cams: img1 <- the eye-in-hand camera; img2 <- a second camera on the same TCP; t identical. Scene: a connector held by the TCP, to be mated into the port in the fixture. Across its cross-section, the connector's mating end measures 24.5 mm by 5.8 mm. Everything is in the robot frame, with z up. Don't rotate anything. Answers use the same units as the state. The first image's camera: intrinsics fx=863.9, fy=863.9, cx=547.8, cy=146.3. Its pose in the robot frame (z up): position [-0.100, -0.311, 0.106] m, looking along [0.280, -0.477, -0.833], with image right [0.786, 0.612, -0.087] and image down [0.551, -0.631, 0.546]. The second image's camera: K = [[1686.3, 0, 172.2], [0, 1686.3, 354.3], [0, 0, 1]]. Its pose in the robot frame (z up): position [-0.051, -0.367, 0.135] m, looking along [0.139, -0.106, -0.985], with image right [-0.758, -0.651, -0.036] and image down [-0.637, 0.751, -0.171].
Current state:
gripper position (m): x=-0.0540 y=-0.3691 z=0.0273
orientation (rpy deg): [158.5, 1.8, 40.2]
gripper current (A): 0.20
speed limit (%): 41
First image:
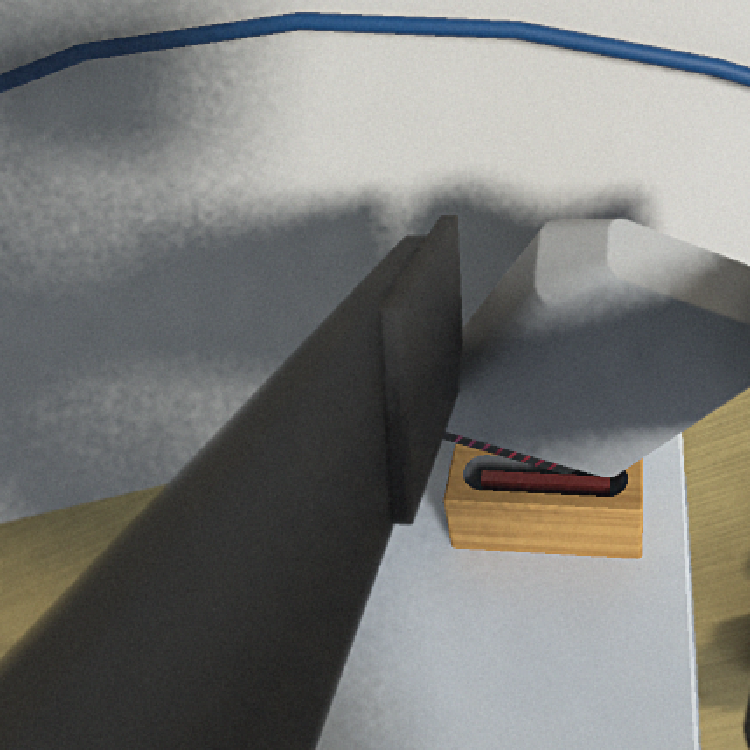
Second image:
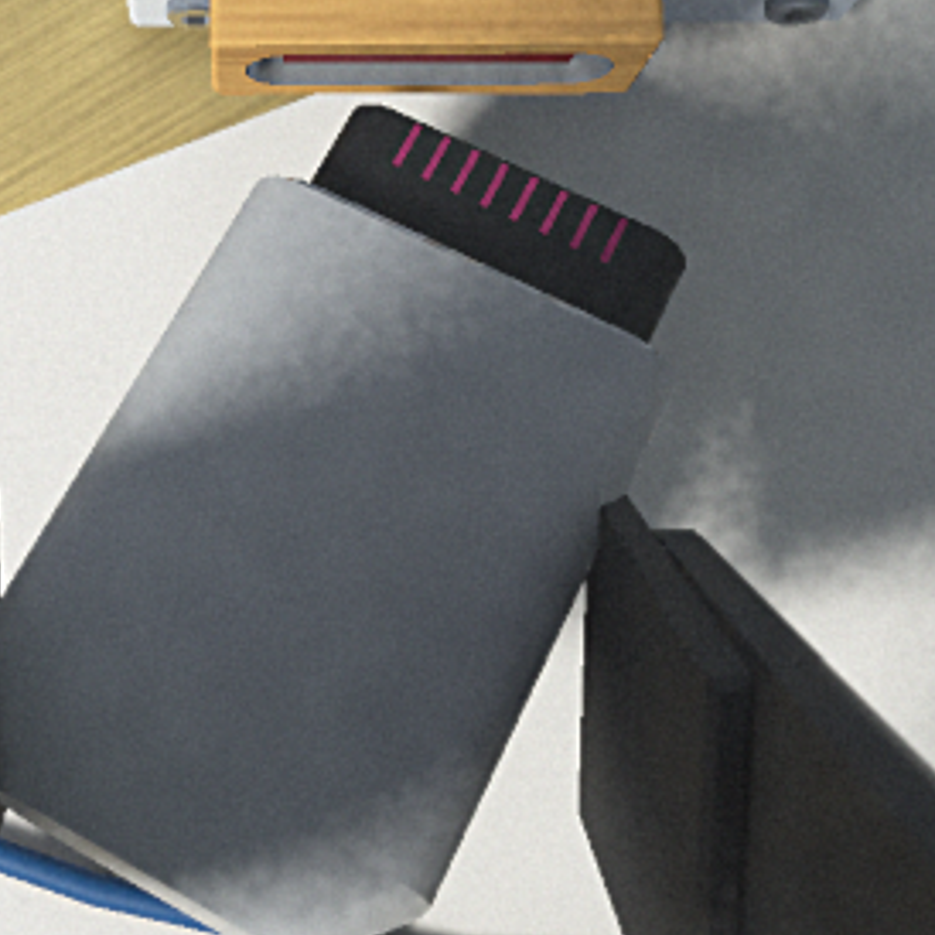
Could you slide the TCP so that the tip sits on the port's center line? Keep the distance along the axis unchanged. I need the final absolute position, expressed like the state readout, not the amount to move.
x=-0.0497 y=-0.3654 z=0.0272
